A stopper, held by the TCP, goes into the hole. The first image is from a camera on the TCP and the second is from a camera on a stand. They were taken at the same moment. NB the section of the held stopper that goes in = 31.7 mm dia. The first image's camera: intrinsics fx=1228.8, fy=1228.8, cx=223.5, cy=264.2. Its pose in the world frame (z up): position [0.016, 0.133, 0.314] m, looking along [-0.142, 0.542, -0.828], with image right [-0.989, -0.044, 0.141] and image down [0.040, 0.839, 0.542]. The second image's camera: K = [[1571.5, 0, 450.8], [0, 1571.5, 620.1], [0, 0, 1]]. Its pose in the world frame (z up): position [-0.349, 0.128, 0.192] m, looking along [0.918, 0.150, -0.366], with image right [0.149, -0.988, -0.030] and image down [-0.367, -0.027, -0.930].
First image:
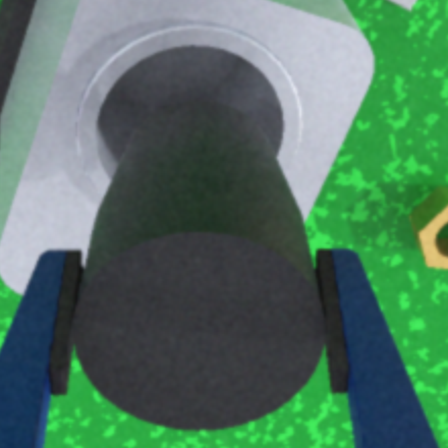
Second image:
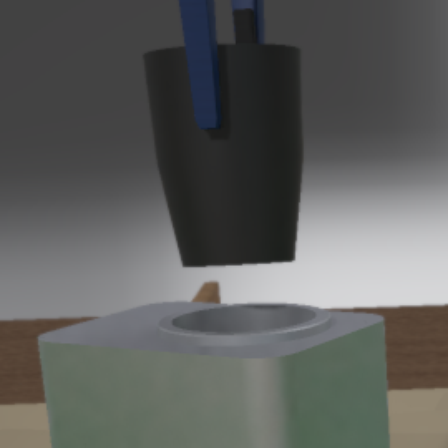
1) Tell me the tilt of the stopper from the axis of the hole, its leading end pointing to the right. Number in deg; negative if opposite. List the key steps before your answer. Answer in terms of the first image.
Leading end at (199, 168)
30 mm back along its center line: (199, 275)
If it were straight, that would be at (225, 269)
The difference has a component of 27.2 px to the left
At about 7.03 px/mm, that's 27.2 / 7.03 = 3.9 mm
Its back end leans asin(3.9 / 30) = 7° that way, so its leading end points to the right
Final answer: 7
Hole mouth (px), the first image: (190, 133)
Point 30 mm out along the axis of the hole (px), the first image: (214, 224)
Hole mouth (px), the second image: (244, 318)
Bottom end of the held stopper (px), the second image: (238, 264)
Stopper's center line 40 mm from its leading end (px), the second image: (223, 73)
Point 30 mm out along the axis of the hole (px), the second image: (233, 179)
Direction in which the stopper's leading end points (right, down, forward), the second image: [0.05, 0.97, 0.24]
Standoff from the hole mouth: 11.9 mm
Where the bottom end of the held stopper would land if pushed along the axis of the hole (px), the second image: (243, 318)
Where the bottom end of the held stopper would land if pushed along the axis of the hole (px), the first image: (190, 135)
